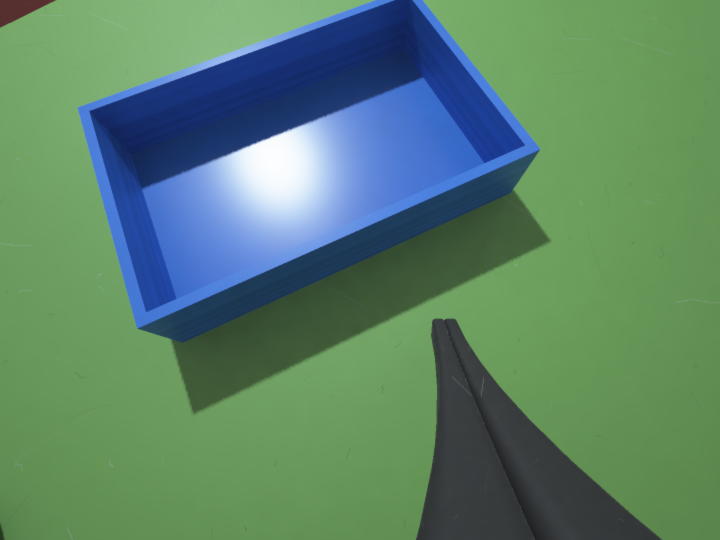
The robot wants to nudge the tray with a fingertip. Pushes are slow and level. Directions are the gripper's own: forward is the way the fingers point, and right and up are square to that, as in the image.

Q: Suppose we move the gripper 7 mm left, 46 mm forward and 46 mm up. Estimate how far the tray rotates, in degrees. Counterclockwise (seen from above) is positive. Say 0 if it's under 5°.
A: 13

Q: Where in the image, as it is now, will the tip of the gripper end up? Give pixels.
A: (417, 176)

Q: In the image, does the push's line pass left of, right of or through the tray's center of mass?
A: Right of it

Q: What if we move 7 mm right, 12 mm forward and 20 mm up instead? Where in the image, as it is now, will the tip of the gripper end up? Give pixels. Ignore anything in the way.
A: (459, 263)

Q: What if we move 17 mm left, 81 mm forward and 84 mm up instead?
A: (391, 80)

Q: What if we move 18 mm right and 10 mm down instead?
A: (488, 348)

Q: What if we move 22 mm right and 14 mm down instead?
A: (496, 356)

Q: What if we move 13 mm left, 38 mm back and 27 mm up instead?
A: (428, 322)
